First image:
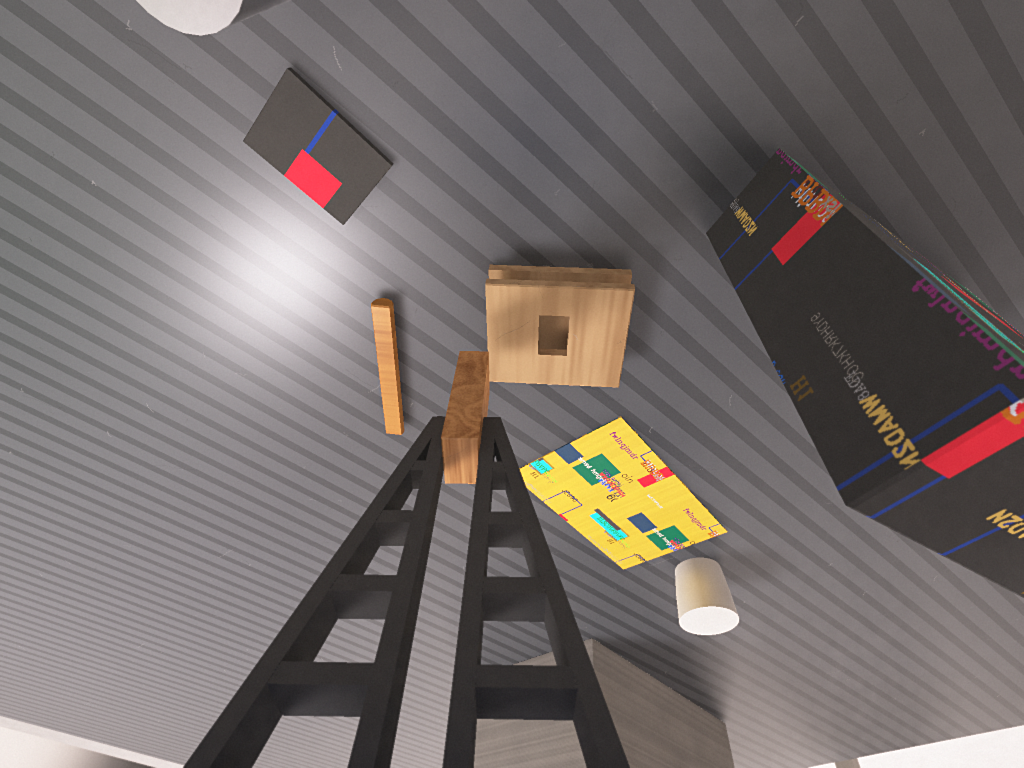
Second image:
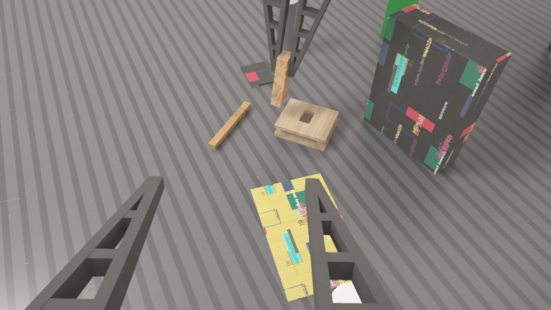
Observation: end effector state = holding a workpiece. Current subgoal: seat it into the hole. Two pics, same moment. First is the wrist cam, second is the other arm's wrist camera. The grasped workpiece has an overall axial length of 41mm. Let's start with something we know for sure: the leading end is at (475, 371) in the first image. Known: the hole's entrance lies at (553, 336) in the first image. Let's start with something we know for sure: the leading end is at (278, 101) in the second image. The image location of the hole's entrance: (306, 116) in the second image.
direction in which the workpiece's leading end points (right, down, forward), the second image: [-0.12, 0.73, 0.67]
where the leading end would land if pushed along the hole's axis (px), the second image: (278, 113)
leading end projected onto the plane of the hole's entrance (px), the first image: (480, 347)
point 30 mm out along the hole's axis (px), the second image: (309, 87)
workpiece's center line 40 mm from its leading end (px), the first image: (461, 458)
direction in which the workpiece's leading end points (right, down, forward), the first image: [0.01, -0.54, 0.84]
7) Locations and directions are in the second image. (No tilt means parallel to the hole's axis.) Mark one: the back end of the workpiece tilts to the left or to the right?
right
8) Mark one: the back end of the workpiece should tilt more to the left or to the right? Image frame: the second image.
left
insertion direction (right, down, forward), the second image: [-0.02, 0.67, 0.74]
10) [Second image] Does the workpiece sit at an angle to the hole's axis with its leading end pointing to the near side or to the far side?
near side
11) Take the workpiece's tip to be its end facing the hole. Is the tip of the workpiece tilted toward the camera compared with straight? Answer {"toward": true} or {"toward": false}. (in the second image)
{"toward": true}
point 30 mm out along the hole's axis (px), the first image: (551, 400)
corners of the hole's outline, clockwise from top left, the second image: (304, 109), (315, 112), (309, 123), (298, 120)
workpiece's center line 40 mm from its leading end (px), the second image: (285, 56)
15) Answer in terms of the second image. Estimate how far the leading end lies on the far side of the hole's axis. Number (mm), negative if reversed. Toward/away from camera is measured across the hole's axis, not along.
2.0
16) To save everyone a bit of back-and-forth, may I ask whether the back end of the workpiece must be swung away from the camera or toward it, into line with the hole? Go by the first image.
Away
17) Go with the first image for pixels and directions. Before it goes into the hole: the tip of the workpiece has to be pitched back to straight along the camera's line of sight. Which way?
Toward the lens
